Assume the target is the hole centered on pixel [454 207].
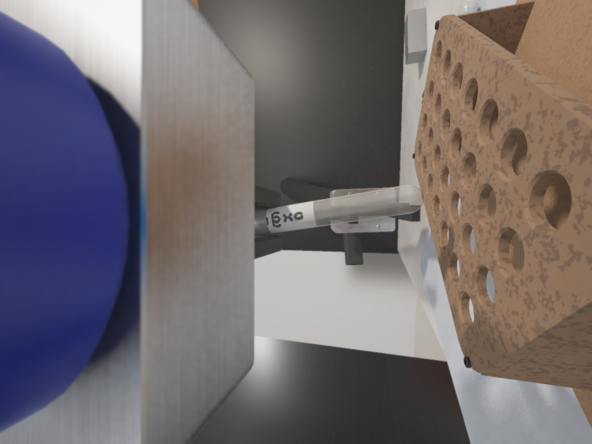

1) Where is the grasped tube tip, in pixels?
(423, 196)
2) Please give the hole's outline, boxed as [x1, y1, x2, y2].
[449, 192, 459, 221]
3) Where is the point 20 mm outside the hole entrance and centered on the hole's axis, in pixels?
(407, 207)
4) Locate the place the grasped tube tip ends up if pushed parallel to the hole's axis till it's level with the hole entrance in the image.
(462, 195)
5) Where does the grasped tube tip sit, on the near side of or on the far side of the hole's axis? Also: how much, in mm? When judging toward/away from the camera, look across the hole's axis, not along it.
near side, 9.2 mm
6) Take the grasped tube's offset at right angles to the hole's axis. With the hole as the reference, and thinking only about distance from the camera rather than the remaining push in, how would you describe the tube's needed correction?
Further from the camera
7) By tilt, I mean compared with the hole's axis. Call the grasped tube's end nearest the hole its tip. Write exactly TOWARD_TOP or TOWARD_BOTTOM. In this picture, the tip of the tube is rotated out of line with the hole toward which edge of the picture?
TOWARD_TOP
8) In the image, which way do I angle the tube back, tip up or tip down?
Tip down
